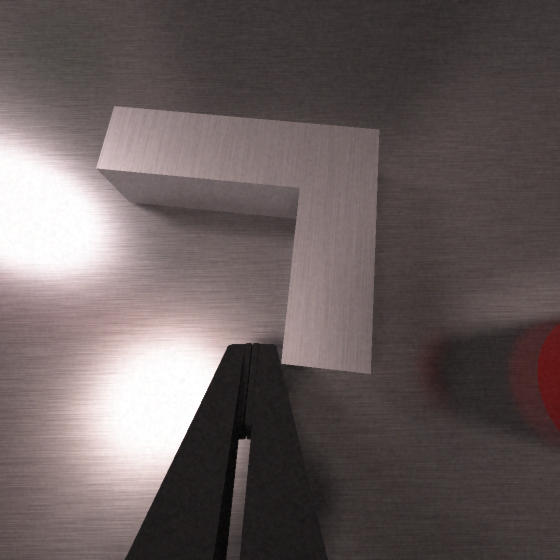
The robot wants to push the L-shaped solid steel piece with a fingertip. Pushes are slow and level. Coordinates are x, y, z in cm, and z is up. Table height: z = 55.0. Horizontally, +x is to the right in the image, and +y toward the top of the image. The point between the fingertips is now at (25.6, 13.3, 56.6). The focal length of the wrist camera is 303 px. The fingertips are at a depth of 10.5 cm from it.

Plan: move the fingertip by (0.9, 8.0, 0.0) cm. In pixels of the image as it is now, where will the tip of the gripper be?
(279, 151)

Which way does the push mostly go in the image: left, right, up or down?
up

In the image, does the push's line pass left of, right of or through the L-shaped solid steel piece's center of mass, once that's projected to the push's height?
Through it

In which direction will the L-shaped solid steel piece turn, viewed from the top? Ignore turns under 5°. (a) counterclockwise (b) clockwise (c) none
c
